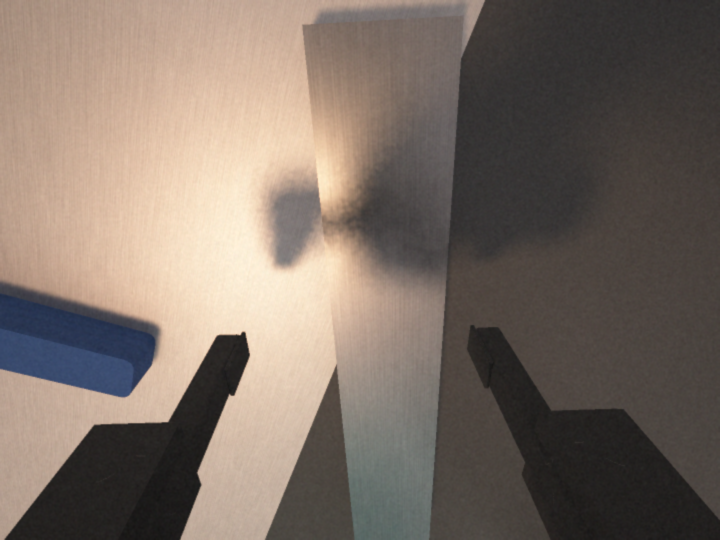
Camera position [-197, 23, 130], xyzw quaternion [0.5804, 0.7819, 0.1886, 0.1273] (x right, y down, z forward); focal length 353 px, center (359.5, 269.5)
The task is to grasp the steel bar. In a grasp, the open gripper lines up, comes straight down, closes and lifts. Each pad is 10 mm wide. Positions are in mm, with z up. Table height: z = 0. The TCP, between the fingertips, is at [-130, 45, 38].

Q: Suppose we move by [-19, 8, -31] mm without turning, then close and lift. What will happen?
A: It swings in the fingers, since they grip too far from its center of mass.

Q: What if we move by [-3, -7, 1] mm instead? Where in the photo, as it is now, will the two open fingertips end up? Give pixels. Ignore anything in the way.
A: [227, 332] and [454, 326]

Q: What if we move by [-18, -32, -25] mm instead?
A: [183, 239] and [386, 233]
